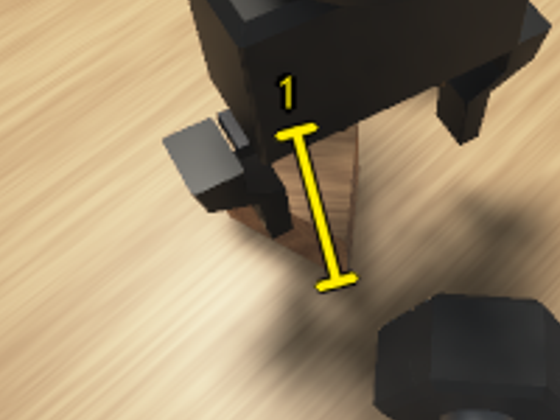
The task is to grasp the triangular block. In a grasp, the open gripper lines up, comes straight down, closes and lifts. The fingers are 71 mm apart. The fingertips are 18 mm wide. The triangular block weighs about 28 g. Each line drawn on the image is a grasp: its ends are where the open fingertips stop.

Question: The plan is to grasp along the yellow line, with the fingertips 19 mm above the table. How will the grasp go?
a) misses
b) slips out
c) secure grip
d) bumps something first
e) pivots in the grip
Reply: c
